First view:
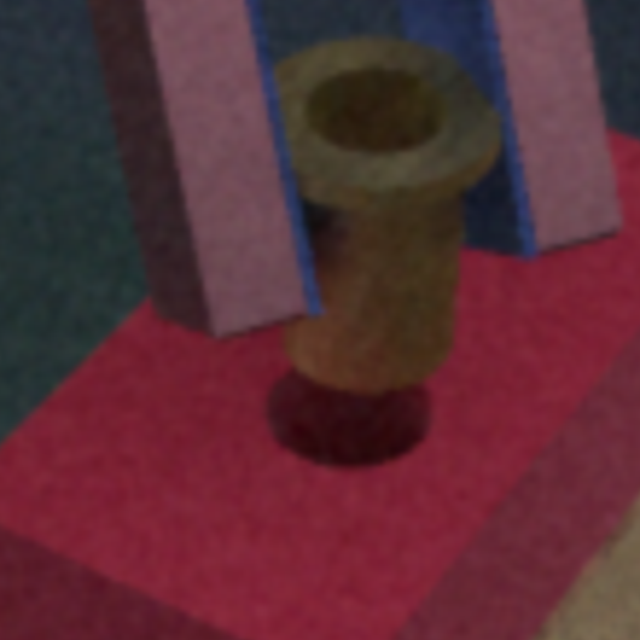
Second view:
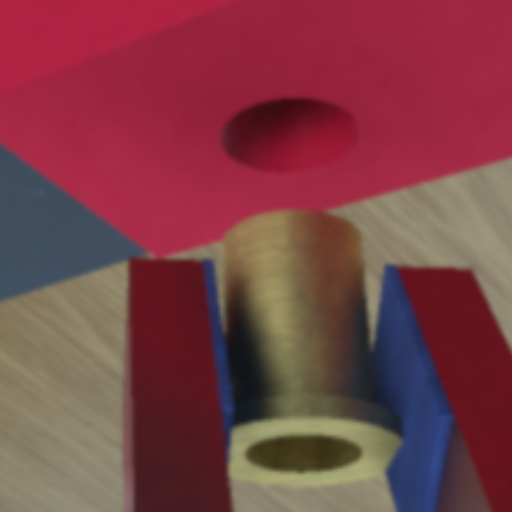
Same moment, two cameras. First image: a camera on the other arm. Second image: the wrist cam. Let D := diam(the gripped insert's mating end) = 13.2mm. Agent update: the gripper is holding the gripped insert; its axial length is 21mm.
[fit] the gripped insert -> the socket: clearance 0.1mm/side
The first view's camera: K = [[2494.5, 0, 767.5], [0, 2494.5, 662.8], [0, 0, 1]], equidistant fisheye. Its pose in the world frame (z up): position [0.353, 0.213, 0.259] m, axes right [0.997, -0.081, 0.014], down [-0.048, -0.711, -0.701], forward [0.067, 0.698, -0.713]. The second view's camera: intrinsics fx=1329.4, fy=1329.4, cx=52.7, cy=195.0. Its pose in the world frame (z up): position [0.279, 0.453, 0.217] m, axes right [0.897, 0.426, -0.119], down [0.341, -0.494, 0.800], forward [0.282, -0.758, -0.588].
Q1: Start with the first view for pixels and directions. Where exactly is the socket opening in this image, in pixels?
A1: [349, 409]

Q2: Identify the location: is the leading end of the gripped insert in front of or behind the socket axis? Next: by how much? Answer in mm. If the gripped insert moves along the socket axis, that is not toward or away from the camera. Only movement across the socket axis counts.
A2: in front, 2.5 mm

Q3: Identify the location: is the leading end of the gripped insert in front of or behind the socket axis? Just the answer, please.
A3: in front

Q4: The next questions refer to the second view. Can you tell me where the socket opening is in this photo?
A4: [289, 136]

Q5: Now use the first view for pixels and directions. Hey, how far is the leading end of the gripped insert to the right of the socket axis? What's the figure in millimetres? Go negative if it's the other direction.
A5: 1.2

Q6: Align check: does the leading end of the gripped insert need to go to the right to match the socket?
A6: no

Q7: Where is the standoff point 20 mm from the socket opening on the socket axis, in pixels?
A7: [355, 212]

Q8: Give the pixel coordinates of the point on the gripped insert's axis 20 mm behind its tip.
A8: [375, 121]

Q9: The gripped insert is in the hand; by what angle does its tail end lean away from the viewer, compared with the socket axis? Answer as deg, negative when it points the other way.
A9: 0.0

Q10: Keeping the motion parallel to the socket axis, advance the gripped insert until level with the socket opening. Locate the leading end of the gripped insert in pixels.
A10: [364, 431]

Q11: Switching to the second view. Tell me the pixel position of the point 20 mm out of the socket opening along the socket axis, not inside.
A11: [300, 322]

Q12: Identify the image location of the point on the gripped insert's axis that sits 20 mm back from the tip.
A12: [302, 443]

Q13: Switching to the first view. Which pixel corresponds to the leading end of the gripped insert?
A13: [367, 333]

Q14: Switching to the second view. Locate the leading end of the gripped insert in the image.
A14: [291, 243]

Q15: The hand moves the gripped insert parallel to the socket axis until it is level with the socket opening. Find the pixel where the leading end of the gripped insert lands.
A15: [286, 152]
